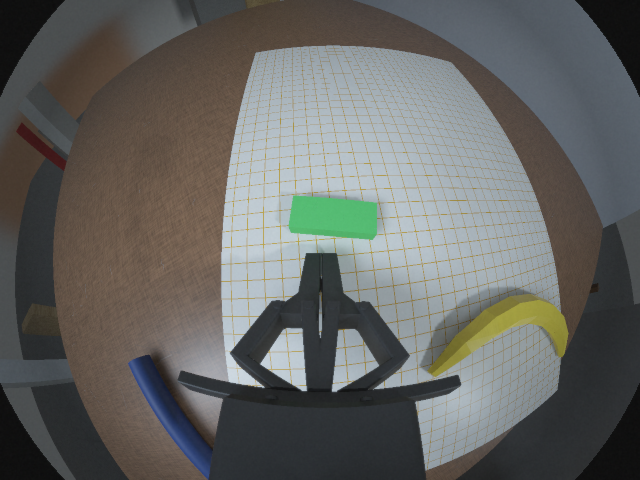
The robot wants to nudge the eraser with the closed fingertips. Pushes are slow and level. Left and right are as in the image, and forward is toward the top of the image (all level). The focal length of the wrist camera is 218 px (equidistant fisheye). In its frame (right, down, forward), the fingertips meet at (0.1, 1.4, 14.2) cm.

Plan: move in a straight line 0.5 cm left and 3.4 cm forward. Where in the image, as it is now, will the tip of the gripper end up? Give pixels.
(314, 213)

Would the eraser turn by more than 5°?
Yes
